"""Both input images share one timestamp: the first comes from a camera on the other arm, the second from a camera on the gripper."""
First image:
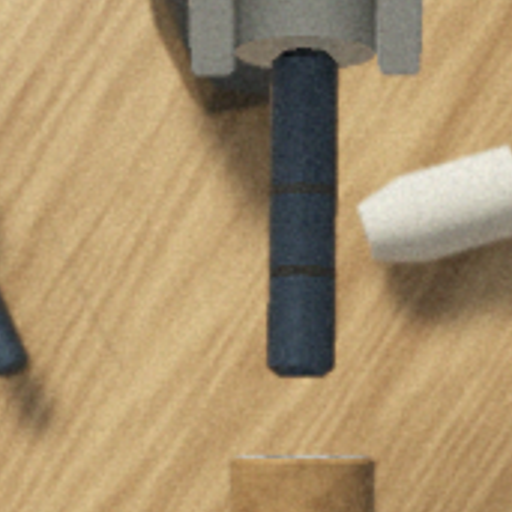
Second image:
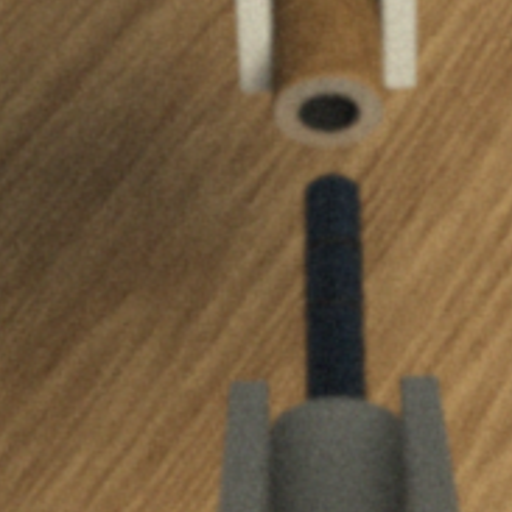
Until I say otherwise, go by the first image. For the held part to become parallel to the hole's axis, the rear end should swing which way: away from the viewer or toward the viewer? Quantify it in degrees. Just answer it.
toward, 1 degree

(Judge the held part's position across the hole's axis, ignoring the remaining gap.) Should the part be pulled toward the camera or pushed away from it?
pulled

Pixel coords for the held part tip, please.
(300, 377)

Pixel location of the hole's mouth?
(302, 456)

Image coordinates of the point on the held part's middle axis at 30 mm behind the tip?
(305, 54)

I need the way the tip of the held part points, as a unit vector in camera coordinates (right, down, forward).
[-0.01, 1.00, -0.04]

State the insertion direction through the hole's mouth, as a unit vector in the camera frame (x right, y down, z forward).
[0.00, 1.00, -0.03]

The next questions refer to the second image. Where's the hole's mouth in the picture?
(329, 113)

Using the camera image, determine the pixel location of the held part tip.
(332, 184)

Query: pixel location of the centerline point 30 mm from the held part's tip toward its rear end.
(336, 428)

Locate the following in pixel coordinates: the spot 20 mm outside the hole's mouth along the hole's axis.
(333, 262)

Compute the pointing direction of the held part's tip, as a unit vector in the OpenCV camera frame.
[-0.02, -0.82, 0.57]

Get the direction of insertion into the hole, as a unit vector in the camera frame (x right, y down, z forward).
[-0.04, -0.82, 0.58]

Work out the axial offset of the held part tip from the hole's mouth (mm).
7.3 mm

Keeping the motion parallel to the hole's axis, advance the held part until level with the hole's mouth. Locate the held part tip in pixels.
(330, 133)

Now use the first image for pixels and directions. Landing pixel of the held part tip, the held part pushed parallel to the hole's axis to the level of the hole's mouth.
(300, 456)

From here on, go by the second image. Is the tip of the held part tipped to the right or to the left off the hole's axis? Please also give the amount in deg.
right, 1 degree
